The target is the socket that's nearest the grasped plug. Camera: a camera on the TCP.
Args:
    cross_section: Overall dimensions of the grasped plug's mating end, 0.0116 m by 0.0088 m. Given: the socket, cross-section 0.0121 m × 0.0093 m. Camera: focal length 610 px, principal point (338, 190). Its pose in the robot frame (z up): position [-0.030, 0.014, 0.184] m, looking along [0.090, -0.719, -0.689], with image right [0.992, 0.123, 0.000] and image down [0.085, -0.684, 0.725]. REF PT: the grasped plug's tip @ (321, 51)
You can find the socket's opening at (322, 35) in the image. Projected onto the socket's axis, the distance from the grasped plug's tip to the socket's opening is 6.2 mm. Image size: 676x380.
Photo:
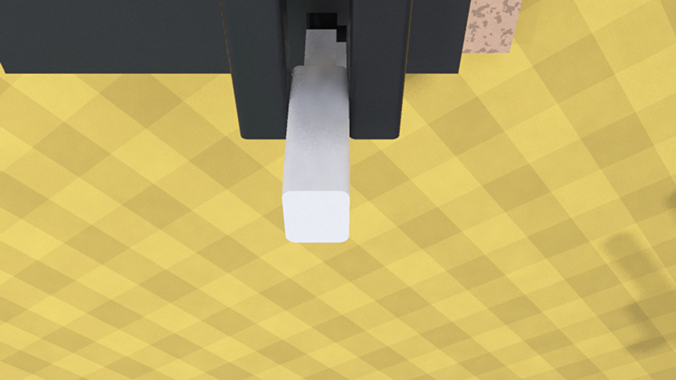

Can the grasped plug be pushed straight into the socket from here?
Yes. It's lined up and straight, so push it straight in.
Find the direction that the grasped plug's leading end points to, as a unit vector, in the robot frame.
[0.00, 0.00, -1.00]
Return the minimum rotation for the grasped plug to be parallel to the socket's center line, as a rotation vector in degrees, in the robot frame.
[0, 0, 0]
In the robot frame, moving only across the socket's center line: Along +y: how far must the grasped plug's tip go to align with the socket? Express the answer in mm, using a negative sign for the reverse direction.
0.0
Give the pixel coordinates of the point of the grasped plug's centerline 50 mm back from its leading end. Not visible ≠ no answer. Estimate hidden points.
(316, 216)
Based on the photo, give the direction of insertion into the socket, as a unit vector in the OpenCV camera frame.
[0.00, -0.72, 0.69]
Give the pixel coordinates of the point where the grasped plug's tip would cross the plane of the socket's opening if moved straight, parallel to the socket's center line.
(322, 36)
